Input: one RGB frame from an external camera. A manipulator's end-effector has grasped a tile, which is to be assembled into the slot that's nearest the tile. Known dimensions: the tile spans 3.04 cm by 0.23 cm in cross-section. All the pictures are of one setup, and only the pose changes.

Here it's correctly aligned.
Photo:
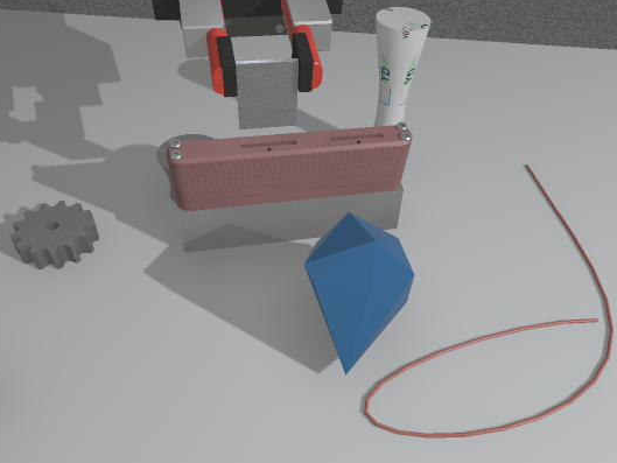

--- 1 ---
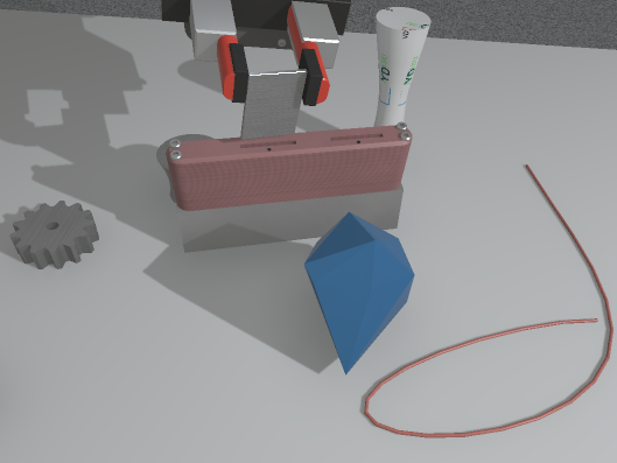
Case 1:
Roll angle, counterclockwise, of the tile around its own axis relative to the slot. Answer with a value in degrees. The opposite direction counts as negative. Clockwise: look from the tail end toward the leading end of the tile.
11

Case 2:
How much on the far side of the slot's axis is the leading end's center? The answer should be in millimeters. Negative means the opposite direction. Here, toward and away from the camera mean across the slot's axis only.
0.0

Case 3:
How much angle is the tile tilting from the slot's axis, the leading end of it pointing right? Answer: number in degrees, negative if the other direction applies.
-8
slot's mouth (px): (268, 144)
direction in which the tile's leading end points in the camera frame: [-0.23, 0.58, 0.78]

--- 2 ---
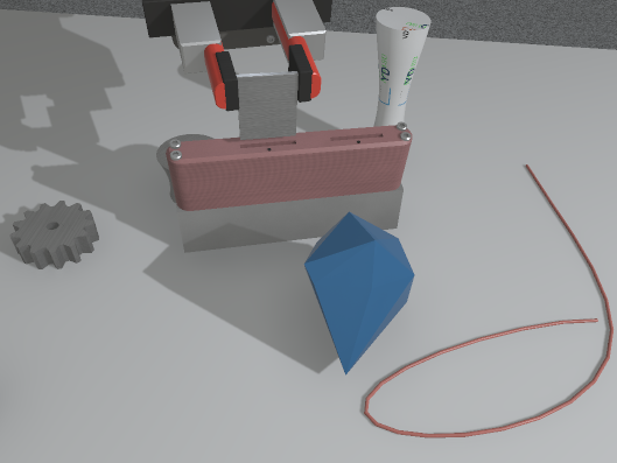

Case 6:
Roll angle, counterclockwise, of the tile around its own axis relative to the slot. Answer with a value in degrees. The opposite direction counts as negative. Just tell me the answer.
0

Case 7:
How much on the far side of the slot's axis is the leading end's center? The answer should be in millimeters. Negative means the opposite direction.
0.0

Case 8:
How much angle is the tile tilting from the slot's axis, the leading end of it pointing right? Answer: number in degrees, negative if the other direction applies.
0
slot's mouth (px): (268, 144)
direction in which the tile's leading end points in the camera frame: [-0.10, 0.56, 0.82]

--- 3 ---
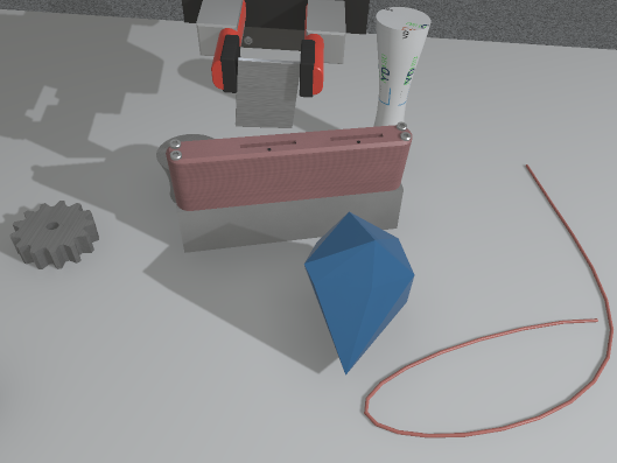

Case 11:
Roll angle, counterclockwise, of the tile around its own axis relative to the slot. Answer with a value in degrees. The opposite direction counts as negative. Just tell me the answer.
-3

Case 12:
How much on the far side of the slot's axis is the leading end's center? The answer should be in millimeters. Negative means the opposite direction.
1.2

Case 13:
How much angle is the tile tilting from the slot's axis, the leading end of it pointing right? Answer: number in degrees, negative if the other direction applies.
-5
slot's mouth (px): (268, 144)
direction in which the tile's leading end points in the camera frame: [-0.18, 0.58, 0.80]

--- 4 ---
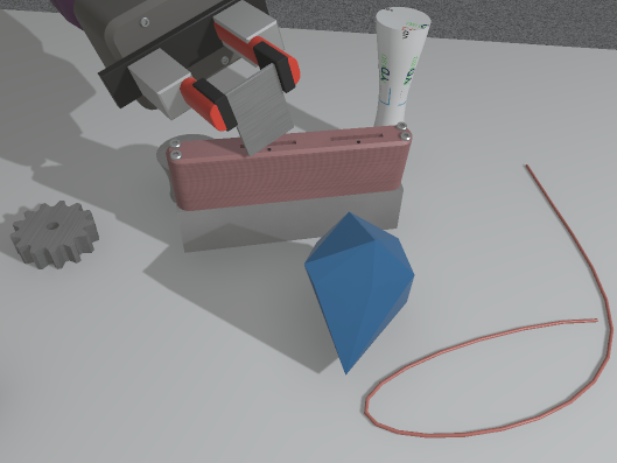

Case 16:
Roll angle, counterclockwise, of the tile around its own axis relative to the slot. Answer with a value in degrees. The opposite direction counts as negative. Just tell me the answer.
27

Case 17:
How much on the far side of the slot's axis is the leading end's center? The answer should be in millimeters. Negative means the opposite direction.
-1.7

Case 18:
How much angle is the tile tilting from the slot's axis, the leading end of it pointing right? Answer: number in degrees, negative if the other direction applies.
15
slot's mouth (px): (268, 144)
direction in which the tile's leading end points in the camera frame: [0.17, 0.58, 0.80]

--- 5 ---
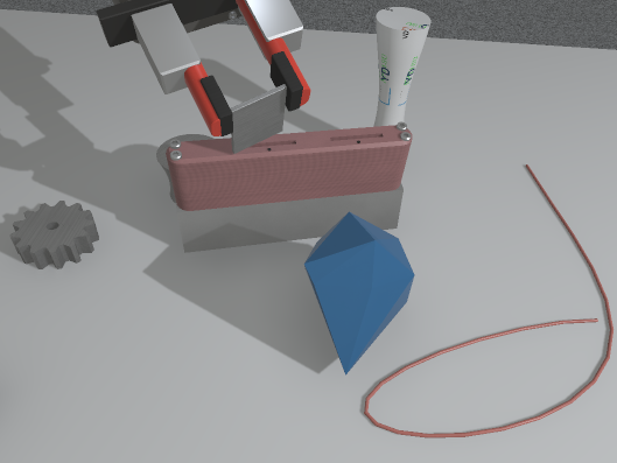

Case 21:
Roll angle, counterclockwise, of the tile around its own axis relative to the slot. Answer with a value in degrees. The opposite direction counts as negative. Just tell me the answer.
23

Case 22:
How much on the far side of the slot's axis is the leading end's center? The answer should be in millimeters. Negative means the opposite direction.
-1.0

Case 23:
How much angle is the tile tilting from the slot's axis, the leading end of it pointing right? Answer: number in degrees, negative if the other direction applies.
-2
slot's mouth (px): (268, 144)
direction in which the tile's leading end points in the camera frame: [-0.15, 0.31, 0.94]

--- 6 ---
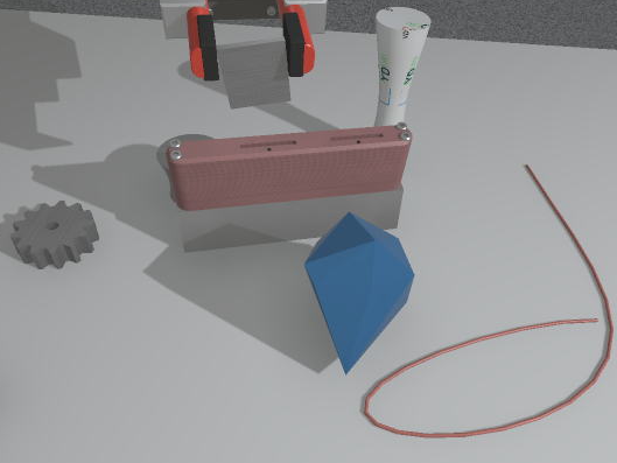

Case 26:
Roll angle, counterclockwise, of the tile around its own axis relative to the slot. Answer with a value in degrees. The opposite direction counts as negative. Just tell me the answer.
-1

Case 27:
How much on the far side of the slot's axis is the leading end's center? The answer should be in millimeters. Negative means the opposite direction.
-5.3

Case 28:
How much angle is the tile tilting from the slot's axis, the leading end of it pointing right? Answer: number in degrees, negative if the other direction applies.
5
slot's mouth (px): (268, 144)
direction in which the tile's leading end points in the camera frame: [-0.02, 0.39, 0.92]

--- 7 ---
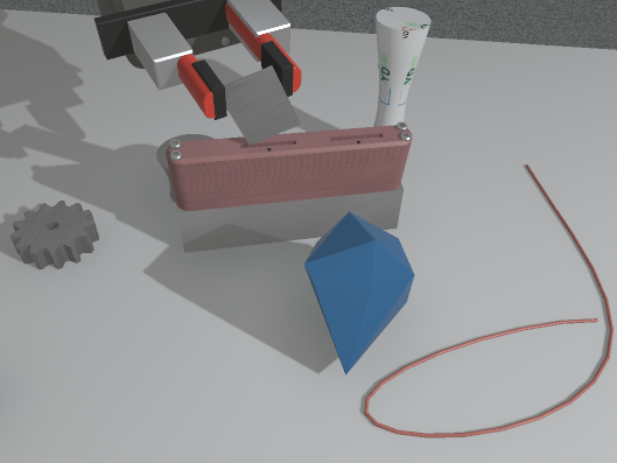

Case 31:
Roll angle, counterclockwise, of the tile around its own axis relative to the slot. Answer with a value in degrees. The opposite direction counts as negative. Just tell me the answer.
1

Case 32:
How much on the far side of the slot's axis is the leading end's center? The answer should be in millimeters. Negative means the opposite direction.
1.1

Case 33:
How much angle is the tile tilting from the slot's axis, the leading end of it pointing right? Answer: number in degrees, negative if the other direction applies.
21
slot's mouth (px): (268, 144)
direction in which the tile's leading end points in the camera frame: [0.26, 0.47, 0.84]
